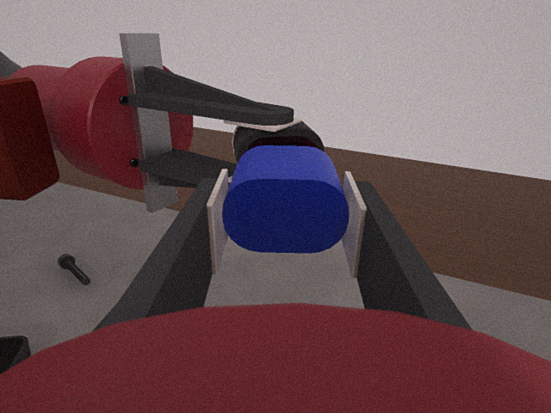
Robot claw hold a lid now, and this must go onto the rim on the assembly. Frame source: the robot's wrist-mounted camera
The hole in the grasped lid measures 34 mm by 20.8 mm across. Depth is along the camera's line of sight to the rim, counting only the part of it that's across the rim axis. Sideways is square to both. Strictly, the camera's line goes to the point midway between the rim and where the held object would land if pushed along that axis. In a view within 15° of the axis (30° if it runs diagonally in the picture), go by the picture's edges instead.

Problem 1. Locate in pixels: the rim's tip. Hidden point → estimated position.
(286, 164)
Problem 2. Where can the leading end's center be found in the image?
(285, 177)
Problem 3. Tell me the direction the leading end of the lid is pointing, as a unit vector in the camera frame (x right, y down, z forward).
[0.02, -0.44, 0.90]
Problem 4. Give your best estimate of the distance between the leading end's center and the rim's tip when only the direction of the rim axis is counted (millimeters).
14.4
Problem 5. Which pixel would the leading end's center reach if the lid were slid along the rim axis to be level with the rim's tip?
(278, 165)
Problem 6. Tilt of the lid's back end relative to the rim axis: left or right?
Left
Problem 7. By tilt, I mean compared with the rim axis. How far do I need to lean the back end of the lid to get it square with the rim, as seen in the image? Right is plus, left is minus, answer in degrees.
10°
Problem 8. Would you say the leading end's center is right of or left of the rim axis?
Left
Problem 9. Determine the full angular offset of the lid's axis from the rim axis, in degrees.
12
